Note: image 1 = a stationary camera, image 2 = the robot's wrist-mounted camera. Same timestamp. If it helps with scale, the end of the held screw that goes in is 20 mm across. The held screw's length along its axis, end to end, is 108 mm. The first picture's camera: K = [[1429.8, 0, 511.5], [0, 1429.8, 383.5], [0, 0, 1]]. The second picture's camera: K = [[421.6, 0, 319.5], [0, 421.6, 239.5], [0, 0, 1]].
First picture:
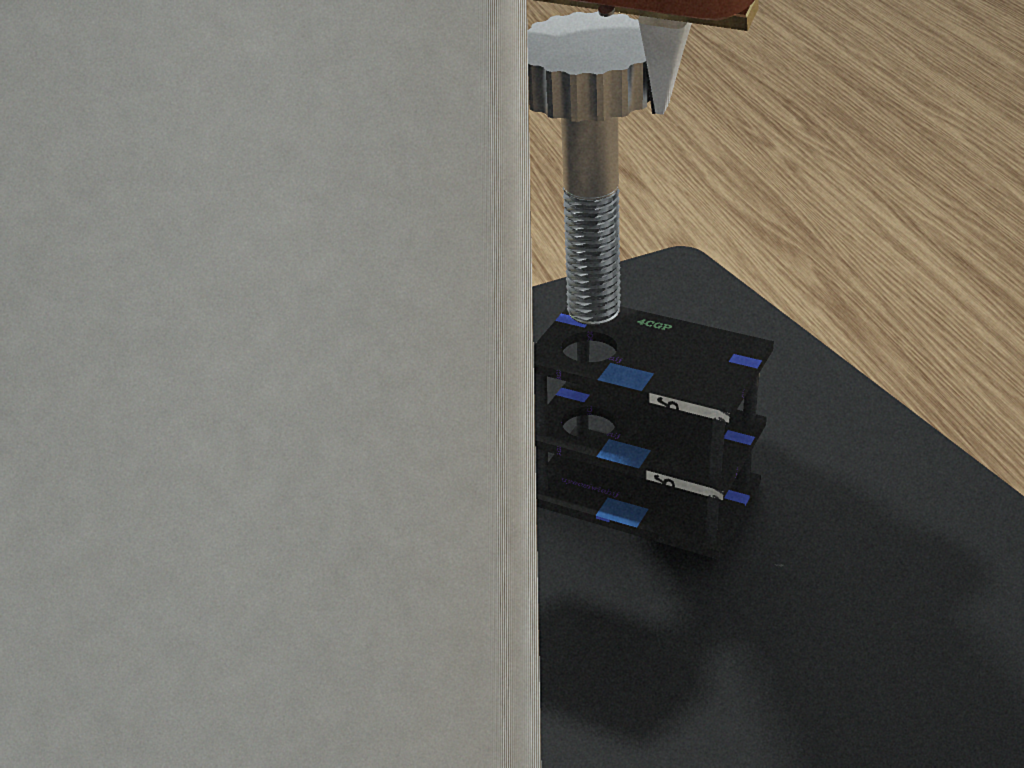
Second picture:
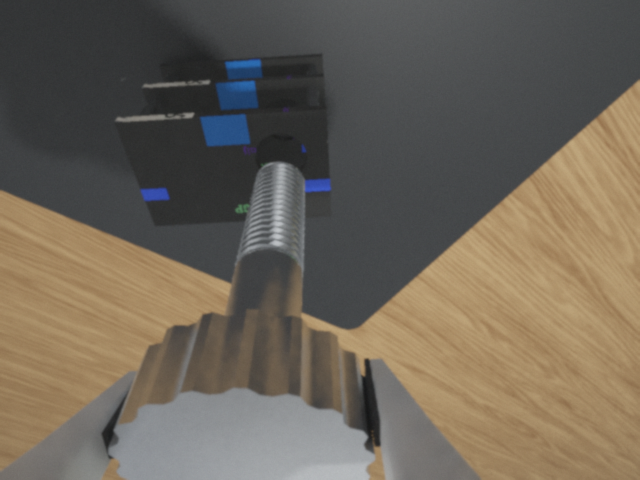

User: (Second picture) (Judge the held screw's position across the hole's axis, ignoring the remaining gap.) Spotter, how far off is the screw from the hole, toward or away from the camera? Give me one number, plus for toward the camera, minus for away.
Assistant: -4 mm
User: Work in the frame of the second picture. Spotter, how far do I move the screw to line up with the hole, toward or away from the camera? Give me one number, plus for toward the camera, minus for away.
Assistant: +4 mm
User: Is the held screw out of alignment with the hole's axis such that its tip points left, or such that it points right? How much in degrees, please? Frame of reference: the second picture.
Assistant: Right, 1 degree
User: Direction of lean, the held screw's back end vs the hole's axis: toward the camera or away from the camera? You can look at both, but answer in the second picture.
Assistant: Toward
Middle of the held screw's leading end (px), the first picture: (593, 311)
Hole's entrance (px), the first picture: (589, 346)
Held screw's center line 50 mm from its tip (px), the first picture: (591, 194)
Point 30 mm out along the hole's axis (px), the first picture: (590, 277)
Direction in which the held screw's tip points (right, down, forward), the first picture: [0.05, 0.79, 0.62]
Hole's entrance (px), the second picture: (280, 157)
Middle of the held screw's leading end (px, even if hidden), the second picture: (280, 183)
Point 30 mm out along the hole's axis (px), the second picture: (276, 199)
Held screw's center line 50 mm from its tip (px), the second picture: (269, 265)
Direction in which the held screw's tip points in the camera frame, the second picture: [-0.02, -0.59, 0.81]
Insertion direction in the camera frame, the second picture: [-0.02, -0.65, 0.76]
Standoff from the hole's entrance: 14 mm
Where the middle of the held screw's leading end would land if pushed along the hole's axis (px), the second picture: (281, 165)
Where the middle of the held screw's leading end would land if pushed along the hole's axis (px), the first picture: (593, 341)
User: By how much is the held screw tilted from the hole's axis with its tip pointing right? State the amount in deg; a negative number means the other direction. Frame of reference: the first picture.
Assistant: 2
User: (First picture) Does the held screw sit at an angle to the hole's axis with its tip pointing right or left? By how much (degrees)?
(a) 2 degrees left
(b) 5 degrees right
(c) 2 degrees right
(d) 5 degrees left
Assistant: c
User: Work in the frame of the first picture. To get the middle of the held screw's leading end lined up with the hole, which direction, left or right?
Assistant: Left
